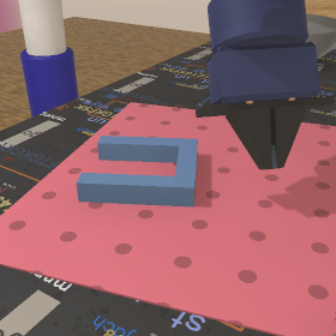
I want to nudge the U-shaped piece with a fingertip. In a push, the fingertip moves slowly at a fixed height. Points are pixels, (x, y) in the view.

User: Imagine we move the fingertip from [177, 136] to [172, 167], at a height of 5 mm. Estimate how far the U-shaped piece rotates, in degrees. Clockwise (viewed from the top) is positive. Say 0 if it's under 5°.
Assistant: 10
